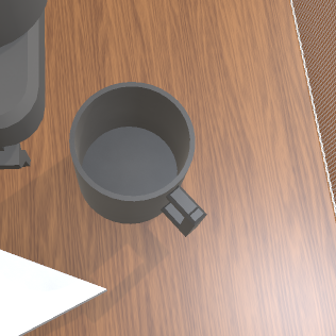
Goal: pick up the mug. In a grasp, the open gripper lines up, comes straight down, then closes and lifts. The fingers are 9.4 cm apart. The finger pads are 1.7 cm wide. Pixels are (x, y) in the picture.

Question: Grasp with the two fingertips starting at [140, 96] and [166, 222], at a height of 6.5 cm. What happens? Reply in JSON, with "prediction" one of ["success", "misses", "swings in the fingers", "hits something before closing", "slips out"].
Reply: {"prediction": "hits something before closing"}
